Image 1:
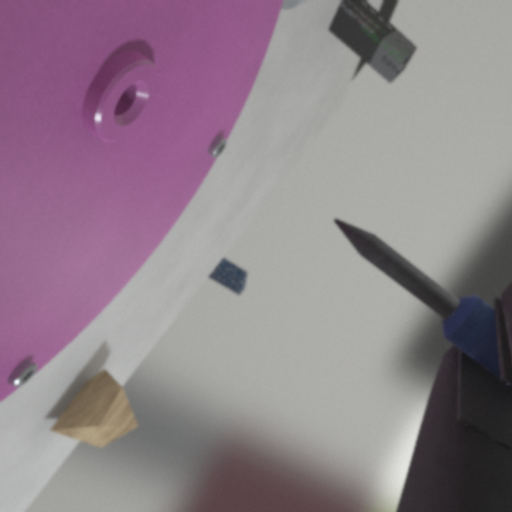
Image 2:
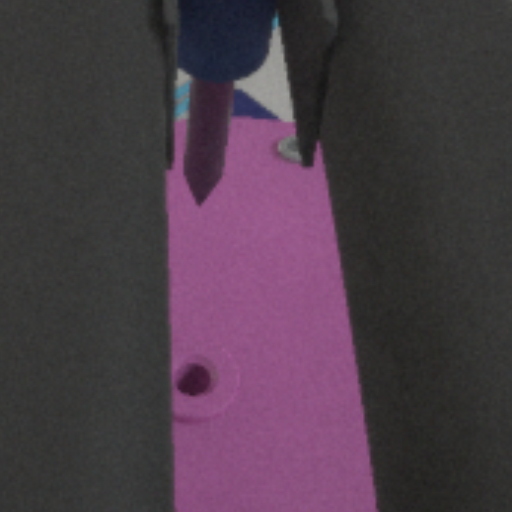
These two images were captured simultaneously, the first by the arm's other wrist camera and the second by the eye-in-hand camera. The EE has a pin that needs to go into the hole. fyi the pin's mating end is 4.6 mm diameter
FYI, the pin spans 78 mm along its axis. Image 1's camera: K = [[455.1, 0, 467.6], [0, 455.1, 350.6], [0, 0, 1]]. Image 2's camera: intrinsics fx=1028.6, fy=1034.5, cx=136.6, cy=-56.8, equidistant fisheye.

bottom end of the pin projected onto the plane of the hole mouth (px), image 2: (187, 336)
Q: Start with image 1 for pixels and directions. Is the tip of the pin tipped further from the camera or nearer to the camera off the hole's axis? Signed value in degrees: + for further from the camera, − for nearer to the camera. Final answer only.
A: 4.4
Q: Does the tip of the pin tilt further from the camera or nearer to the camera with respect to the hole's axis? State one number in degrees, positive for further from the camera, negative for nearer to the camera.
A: 4.4
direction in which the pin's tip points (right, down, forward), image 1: [-0.77, -0.58, -0.27]
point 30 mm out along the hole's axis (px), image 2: (205, 251)
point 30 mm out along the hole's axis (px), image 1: (319, 232)
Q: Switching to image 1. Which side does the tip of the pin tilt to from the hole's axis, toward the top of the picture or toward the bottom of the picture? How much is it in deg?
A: 2.7° up
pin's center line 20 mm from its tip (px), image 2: (211, 98)
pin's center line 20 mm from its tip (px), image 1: (424, 288)
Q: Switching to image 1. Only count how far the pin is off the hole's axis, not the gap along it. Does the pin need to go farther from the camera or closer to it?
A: Closer to the camera, by 6 mm.
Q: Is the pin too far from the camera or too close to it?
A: Too far from the camera, by 6 mm.
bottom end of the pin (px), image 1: (334, 219)
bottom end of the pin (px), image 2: (199, 203)
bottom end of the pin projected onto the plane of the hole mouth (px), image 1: (159, 96)
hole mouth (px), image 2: (192, 375)
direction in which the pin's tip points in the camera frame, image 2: [-0.02, 0.74, 0.67]
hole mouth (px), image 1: (131, 104)
